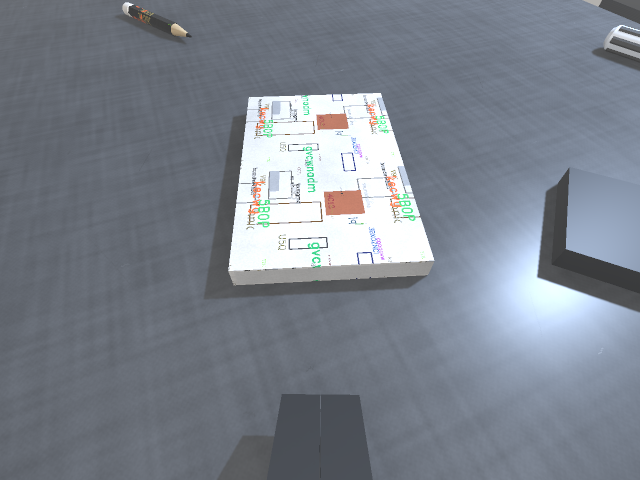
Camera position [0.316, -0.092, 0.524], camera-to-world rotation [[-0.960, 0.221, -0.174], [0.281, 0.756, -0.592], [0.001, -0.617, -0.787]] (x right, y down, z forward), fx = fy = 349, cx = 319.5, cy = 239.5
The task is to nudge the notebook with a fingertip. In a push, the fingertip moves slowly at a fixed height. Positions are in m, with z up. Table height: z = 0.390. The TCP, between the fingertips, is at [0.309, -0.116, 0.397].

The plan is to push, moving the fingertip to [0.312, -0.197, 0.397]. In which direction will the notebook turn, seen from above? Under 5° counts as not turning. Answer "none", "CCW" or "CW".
CW

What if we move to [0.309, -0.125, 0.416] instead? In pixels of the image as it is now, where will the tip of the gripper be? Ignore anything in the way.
[311, 370]

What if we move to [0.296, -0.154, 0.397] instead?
[323, 306]
